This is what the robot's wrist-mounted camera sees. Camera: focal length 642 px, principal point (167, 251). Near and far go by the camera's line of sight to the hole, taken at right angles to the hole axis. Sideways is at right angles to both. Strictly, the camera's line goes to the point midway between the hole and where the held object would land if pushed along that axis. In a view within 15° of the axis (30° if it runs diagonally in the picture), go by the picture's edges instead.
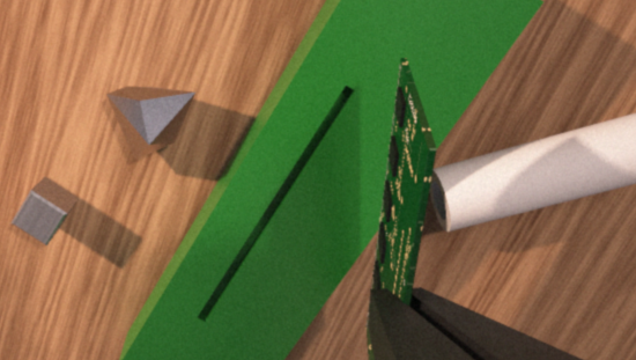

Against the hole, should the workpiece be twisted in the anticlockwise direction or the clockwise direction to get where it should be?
clockwise
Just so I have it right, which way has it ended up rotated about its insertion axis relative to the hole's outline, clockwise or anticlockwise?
Anticlockwise
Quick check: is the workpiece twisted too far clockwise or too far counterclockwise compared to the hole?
counterclockwise
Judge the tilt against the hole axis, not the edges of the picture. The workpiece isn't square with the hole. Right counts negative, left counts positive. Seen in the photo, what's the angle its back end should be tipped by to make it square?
-12°
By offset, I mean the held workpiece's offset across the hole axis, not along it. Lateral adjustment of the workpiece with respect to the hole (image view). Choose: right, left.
Left
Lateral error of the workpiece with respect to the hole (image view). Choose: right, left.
Right
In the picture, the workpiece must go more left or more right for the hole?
More left
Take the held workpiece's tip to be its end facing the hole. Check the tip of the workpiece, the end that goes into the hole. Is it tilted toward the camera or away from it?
Toward the camera
